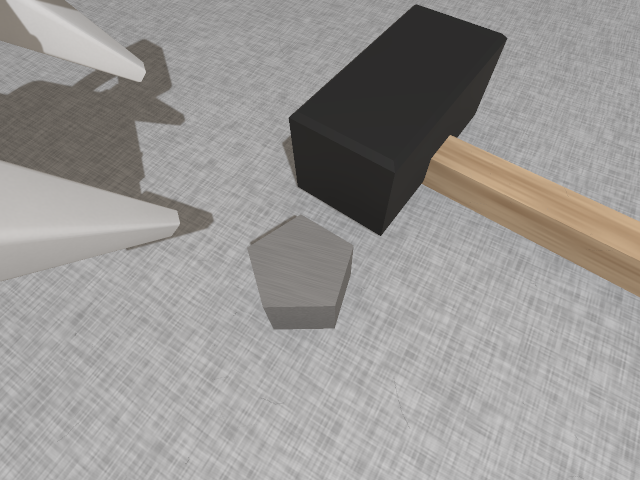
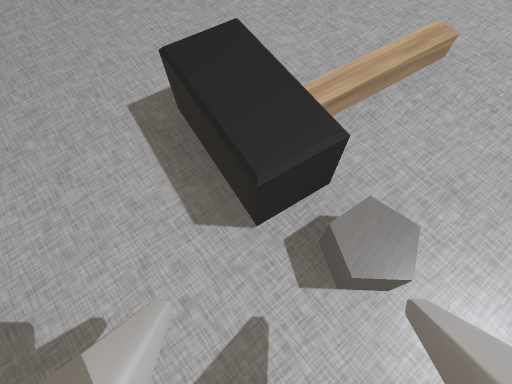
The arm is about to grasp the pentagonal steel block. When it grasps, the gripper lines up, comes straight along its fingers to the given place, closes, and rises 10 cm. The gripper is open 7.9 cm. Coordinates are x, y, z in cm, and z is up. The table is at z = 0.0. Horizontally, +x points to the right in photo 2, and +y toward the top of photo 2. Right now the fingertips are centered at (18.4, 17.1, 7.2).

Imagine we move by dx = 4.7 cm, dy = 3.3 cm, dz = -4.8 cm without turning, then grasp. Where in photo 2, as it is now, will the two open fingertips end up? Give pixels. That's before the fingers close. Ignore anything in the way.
(291, 252) and (441, 251)

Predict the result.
It's held firmly, and lifts cleanly.

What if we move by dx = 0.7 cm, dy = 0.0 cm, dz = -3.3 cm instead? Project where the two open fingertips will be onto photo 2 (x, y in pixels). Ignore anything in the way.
(206, 317) and (387, 315)

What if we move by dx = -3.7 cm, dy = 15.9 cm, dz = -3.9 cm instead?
(161, 70) and (275, 69)

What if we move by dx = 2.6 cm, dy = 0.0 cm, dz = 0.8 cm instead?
(246, 305) and (500, 303)

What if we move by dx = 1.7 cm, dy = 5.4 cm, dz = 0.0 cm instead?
(229, 171) and (418, 169)

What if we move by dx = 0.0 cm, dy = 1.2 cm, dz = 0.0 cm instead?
(175, 272) and (398, 270)

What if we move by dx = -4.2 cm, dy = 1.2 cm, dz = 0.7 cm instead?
(46, 268) and (282, 266)
